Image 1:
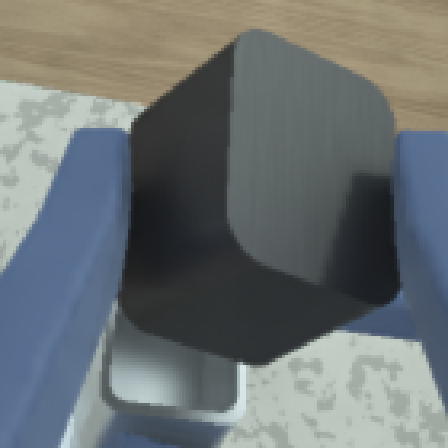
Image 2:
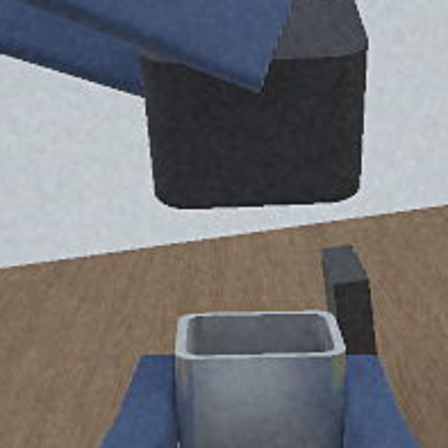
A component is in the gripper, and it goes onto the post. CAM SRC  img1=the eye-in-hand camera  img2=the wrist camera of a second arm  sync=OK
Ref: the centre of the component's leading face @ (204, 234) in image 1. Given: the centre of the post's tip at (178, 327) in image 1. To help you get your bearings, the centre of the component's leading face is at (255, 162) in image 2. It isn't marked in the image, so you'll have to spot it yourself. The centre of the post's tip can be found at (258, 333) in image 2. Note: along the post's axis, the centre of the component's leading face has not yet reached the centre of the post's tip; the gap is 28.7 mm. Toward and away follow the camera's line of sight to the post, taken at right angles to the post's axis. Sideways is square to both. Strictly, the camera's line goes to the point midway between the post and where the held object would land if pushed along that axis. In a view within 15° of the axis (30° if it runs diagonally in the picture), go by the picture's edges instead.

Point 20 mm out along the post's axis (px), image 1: (211, 267)
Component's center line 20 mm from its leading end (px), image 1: (296, 175)
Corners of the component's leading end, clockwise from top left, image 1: (131, 98), (284, 162), (281, 377), (108, 322)
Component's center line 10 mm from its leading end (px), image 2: (253, 108)
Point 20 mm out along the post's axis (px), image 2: (257, 218)
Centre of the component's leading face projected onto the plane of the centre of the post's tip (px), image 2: (257, 326)
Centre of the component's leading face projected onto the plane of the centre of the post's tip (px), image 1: (157, 325)

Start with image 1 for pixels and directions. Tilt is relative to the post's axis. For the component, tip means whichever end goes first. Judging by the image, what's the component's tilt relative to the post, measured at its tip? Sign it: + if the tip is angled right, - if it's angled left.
-19.7°

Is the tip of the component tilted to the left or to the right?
The tip is tilted to the left.

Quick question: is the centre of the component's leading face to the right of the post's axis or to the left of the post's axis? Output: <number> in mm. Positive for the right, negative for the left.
-3.0

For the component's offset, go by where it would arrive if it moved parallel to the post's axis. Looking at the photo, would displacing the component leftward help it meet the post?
No

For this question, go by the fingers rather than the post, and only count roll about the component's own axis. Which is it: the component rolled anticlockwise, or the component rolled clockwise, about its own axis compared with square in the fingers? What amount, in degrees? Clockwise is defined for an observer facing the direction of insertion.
Clockwise, 1.1°

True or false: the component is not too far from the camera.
True

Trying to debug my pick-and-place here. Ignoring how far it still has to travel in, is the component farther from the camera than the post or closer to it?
Closer
